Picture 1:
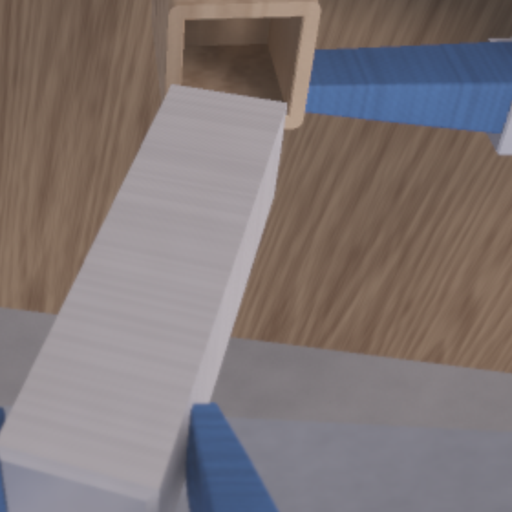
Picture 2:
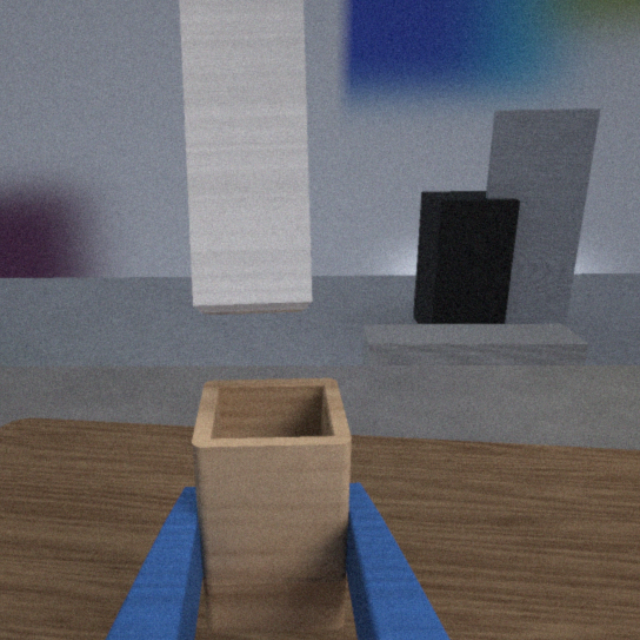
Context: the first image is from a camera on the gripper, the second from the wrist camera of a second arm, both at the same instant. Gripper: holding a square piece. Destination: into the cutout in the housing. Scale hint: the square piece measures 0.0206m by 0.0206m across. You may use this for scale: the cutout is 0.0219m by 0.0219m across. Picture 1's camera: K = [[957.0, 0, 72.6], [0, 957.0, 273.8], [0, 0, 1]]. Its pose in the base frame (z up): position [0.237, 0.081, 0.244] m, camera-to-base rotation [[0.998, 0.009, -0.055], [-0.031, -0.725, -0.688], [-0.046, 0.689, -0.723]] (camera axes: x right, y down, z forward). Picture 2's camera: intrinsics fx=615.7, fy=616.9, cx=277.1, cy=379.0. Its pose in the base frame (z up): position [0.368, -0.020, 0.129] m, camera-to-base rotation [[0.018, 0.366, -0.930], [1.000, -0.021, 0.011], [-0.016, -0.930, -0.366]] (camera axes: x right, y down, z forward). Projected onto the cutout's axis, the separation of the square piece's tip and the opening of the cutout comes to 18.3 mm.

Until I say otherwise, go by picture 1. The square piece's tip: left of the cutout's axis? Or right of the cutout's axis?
left

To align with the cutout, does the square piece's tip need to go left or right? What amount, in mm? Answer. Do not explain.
5.0 mm right

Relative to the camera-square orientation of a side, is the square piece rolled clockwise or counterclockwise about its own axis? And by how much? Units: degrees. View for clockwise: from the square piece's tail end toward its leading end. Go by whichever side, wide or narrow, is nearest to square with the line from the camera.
13° counterclockwise

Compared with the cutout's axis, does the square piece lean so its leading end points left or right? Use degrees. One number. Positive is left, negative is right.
-19

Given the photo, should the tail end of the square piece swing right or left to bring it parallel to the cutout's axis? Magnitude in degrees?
19° right

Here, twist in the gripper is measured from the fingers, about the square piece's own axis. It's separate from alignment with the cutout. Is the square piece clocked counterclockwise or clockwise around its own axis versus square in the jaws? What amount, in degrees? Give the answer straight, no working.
0°

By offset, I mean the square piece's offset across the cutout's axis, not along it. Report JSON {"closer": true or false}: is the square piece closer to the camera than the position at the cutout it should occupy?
{"closer": false}
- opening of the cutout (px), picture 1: [238, 70]
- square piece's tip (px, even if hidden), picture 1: [225, 137]
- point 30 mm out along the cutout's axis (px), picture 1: [260, 163]
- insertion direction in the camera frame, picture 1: [0.00, -0.69, 0.73]
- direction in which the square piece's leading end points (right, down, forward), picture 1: [0.33, -0.67, 0.67]
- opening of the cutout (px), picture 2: [271, 408]
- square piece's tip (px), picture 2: [254, 312]
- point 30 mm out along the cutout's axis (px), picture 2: [267, 255]
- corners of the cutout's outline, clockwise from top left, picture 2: [218, 386], [322, 384], [332, 435], [210, 437]
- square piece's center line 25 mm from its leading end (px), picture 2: [249, 176]
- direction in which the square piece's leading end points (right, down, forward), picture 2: [0.03, 1.00, 0.08]
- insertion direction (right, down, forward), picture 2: [0.01, 0.91, 0.41]
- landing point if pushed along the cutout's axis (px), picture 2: [257, 399]
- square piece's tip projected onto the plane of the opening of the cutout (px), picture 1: [214, 83]

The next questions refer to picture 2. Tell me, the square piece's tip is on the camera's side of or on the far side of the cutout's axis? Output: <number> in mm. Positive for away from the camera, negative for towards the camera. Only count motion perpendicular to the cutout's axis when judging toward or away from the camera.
+4.5

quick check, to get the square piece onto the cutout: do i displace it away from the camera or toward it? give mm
toward the camera, 4.5 mm

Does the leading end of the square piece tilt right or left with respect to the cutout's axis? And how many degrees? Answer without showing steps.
1° right
